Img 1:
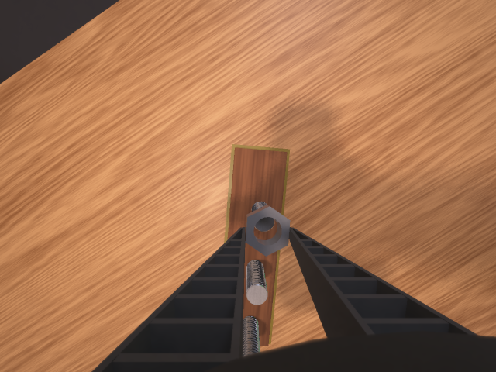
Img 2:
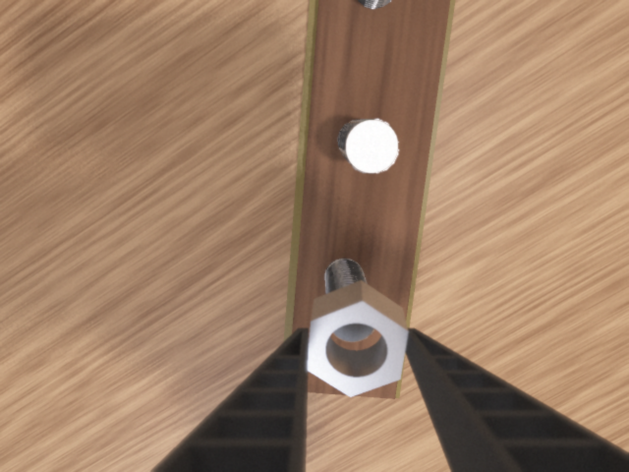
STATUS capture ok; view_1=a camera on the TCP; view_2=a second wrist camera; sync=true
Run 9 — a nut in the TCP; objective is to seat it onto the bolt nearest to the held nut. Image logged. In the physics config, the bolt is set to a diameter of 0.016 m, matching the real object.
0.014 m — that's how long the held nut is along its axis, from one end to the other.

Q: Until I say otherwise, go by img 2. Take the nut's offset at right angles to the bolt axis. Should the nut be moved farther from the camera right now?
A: Yes
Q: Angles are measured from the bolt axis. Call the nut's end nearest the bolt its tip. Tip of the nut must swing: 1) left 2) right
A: 1
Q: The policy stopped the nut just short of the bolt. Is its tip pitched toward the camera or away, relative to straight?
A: Its tip is pitched toward the camera.
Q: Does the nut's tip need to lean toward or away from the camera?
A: It needs to lean away from the camera.
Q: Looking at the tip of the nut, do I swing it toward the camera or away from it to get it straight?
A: Away
